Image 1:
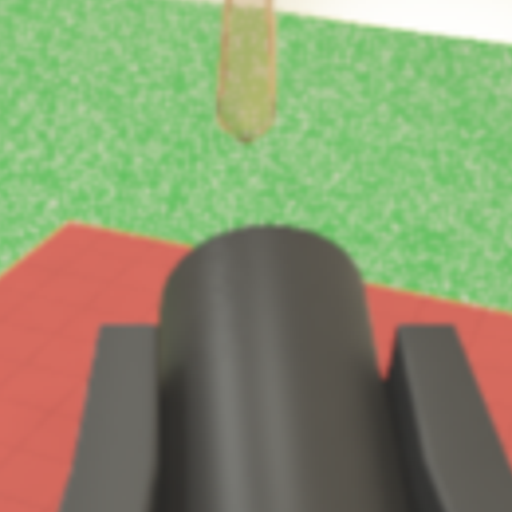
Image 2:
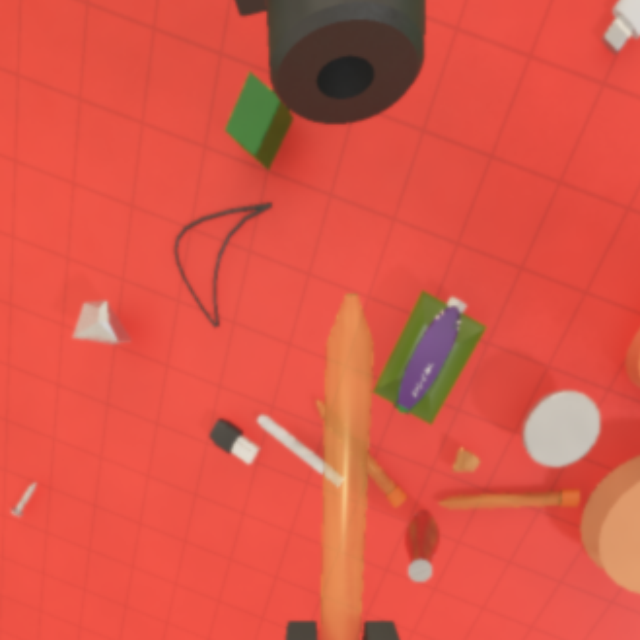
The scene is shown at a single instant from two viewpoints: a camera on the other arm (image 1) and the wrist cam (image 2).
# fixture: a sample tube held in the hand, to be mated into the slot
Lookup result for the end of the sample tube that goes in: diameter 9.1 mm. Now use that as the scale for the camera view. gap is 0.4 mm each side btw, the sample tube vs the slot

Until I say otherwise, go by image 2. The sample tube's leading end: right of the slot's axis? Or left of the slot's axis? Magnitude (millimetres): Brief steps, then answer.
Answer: Tip at (351, 294), slot at (345, 78)
Gap along the axis ≈ 33.4 mm
Pushed straight in, it lands at (347, 67)
Its miss has a component of 2.2 px right
Scale that way ≈ 5.96 px/mm
Offset = 2.2 / 5.96 = 0.4 mm
Answer: right, 0.4 mm
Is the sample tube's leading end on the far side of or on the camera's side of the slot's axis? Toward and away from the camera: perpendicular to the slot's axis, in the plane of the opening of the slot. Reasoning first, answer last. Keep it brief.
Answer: Image 2: tip at (351, 294), slot at (345, 78)
Image 1: tip at (245, 136), slot at (262, 300)
Let g be the gap along the axis, d the offset away from image 2's camera, and s the offset to the right in image 2
s ≈ 0.4 mm
In image 2 it looks 27.6 mm out along the axis: 0.86 g + 0.51 d = 27.6
In image 1 it looks 24.0 mm out along the axis: 0.66 g - 0.75 d + 0.03 s = 24.0
Solving: g = 33.6 mm, d = -2.5 mm
Answer: camera's side
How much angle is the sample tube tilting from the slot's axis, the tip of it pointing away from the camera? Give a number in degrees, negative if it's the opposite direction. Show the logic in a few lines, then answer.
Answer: If it were straight, the sample tube would be seen about 72° from end-on
It's seen about 79° from end-on
Its rear end leans 79 - 72 = 7° away from the camera, so its tip points towards the camera
Answer: -7
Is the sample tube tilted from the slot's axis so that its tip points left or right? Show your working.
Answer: Tip at (351, 294)
50 mm back along its center line: (342, 565)
If it were straight, that would be at (356, 569)
The difference has a component of 14.1 px left
At about 4.73 px/mm, that's 14.1 / 4.73 = 3.0 mm
Its rear end leans asin(3.0 / 50) = 3° that way, so its tip points right
Answer: right
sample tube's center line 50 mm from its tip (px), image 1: (249, 4)
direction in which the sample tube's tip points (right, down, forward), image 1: [-0.07, 0.67, -0.74]
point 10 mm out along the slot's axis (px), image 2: (346, 148)
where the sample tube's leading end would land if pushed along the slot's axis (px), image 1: (259, 286)
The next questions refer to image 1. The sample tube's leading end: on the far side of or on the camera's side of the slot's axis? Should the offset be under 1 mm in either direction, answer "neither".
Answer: camera's side
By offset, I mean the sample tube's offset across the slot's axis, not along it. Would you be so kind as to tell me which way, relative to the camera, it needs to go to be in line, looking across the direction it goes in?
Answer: Away from the camera
